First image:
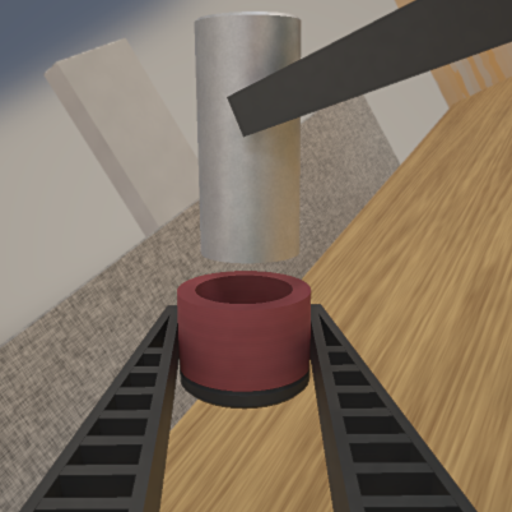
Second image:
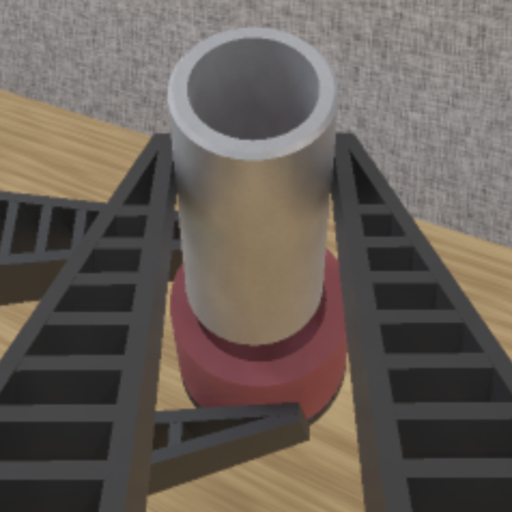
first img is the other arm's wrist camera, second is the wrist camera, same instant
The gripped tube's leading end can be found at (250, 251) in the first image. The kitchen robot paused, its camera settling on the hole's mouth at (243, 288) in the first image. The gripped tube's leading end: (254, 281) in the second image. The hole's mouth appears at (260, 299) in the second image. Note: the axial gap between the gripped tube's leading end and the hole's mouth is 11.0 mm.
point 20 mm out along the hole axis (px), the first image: (243, 219)
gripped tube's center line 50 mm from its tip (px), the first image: (248, 66)
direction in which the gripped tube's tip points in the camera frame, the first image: [0.02, 0.98, 0.22]
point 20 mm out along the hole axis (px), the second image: (258, 250)
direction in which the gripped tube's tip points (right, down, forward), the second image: [0.00, 0.67, 0.74]
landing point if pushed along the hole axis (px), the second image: (255, 307)
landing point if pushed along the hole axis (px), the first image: (250, 289)

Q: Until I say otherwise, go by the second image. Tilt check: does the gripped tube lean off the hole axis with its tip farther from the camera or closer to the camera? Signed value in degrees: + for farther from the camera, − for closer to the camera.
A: 0

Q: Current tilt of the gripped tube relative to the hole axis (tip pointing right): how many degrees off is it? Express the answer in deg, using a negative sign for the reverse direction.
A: -1

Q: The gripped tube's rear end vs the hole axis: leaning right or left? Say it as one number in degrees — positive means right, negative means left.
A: 1
